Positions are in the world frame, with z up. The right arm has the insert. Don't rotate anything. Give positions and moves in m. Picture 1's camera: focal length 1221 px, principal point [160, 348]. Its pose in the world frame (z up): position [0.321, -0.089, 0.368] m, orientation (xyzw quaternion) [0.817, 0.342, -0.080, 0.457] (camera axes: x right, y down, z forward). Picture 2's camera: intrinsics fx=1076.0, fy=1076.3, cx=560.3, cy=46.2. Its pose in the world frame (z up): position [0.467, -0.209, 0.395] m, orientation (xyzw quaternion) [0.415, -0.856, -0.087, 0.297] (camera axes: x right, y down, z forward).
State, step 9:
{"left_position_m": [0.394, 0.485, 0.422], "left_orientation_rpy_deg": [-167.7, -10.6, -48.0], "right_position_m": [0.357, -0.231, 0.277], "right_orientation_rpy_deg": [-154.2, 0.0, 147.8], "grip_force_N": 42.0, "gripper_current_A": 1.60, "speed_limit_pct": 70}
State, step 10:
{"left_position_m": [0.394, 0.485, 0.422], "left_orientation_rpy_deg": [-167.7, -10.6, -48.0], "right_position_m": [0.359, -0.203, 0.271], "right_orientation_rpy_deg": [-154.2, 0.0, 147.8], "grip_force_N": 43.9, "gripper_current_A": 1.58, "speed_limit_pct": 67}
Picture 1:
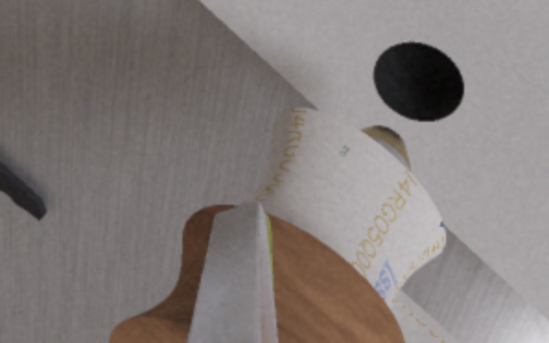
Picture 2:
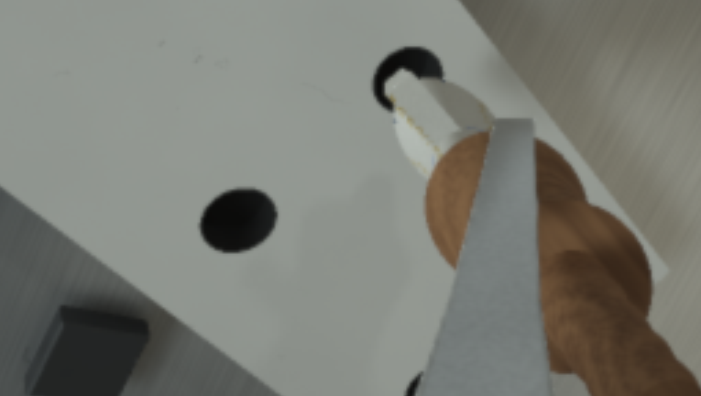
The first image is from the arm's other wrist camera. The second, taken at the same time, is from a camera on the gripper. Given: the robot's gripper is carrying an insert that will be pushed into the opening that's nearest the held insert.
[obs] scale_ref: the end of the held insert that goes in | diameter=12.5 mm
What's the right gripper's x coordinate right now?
0.359

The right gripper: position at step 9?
[0.357, -0.231, 0.277]

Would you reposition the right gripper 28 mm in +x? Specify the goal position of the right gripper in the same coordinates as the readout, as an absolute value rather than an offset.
[0.387, -0.203, 0.271]
